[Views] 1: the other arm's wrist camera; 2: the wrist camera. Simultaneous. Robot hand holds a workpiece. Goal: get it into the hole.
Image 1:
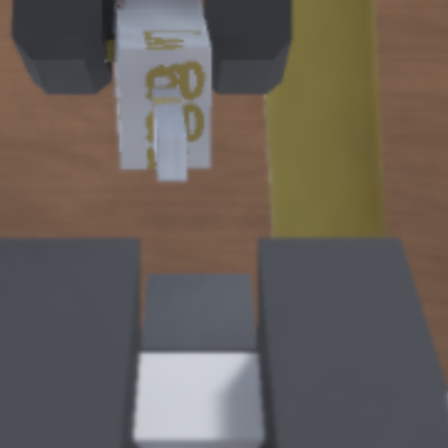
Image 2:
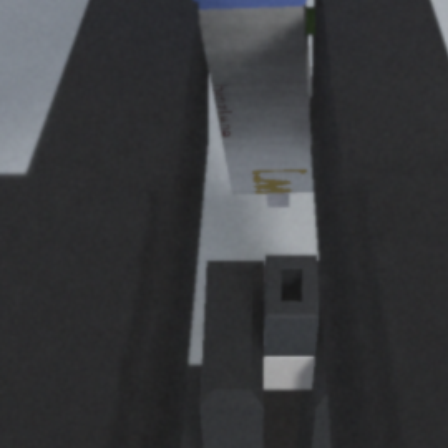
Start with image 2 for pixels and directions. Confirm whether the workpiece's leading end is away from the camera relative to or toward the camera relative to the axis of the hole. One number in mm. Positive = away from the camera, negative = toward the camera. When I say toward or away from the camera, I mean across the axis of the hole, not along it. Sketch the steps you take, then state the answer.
Image 2: tip at (278, 190), hole at (291, 284)
Image 1: tip at (172, 158), hole at (199, 331)
Let g be the gap along the axis, d the offset away from image 2's camera, and s the offset to the right in image 2
s ≈ -2.0 mm
In image 2 it looks 9.4 mm out along the axis: 0.43 g + 0.9 d + 0.01 s = 9.4
In image 1 it looks 13.9 mm out along the axis: 0.4 g - 0.91 d + 0.05 s = 13.9
Solving: g = 28.2 mm, d = -3.0 mm
=> -3.0
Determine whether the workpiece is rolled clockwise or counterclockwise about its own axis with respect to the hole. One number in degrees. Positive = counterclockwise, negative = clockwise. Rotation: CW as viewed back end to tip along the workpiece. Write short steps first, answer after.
Across its tip, its midline runs from (267, 190) to (289, 190)
Matched to the hole, that would run from (267, 190) to (289, 190)
So it's rolled about 0°
=> 0
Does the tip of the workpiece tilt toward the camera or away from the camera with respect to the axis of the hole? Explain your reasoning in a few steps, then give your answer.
If it were straight, the workpiece would be seen about 30° from end-on
It's seen about 25° from end-on
Its back end leans 30 - 25 = 5° toward the camera, so its tip points away from the camera
=> Away
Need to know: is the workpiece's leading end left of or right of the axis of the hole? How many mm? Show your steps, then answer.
Tip at (278, 190), hole at (291, 284)
Gap along the axis ≈ 28.1 mm
Pushed straight in, it lands at (274, 305)
Its miss has a component of 16.0 px left
Scale that way ≈ 7.97 px/mm
Offset = 16.0 / 7.97 = 2.0 mm
=> Left, 2.0 mm
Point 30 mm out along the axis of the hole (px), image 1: (199, 183)
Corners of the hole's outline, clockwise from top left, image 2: (281, 268), (301, 268), (302, 301), (281, 301)
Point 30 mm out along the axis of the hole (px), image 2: (298, 158)
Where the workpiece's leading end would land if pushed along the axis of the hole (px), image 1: (166, 292)
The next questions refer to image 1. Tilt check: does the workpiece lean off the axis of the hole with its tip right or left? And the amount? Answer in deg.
Right, 4 degrees
